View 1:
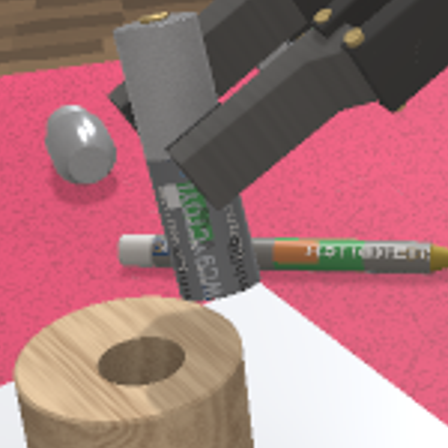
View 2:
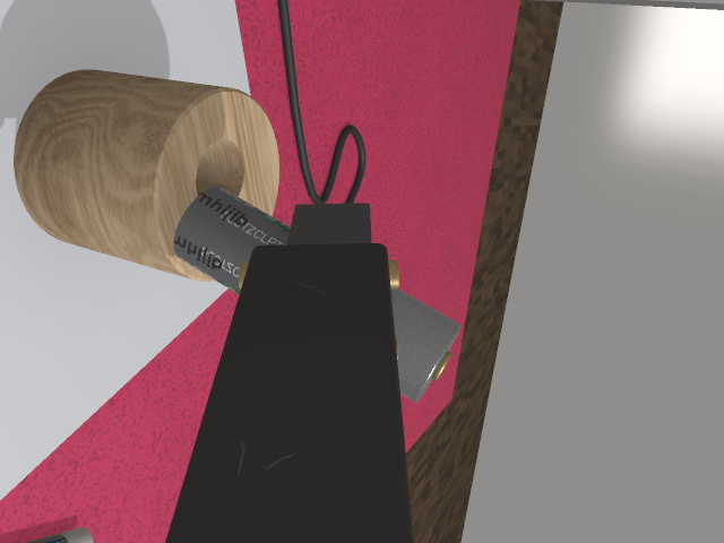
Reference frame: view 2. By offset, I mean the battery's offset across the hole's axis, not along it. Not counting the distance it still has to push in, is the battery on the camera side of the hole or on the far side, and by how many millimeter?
On the camera side, 20 mm.
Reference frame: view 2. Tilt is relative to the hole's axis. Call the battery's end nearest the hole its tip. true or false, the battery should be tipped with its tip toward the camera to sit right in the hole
false
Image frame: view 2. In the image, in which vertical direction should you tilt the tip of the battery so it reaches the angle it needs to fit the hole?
Down
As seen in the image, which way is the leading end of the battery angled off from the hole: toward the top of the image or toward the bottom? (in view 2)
top
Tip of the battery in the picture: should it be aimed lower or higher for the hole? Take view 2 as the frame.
lower
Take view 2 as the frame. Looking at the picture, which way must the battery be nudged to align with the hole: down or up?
Up
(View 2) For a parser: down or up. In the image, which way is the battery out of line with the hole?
down
